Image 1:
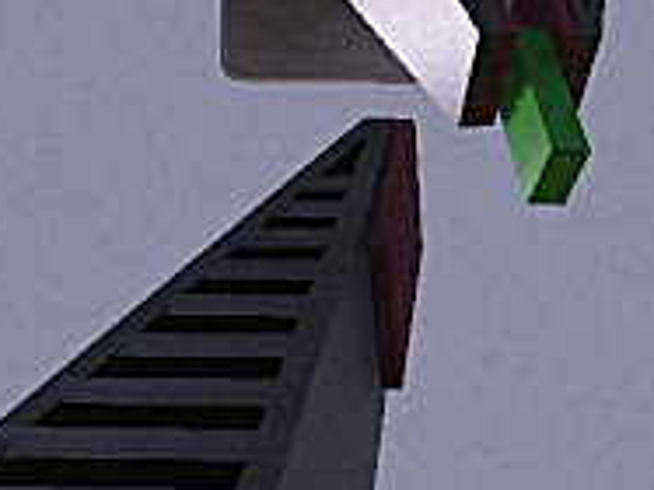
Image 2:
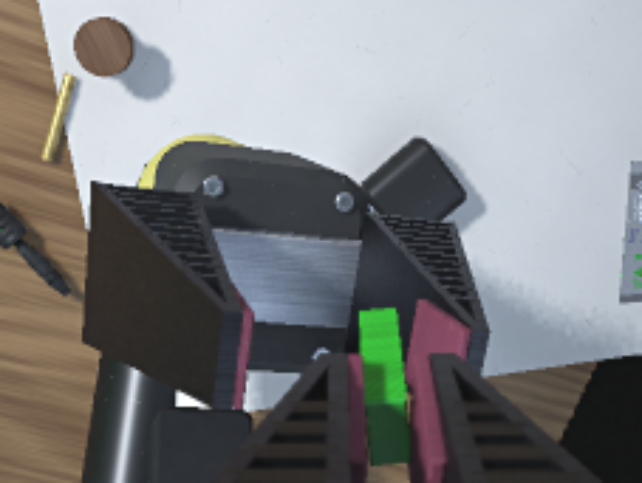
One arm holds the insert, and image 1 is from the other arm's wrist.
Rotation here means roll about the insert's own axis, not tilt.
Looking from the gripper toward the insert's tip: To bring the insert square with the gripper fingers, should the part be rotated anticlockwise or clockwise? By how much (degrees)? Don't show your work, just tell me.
7 degrees clockwise
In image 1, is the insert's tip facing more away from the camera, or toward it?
toward
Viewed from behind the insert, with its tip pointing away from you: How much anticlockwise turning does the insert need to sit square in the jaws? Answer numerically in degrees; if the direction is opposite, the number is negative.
-7
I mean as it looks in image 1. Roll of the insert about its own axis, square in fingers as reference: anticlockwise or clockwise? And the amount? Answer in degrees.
7 degrees clockwise
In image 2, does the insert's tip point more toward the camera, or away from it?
away
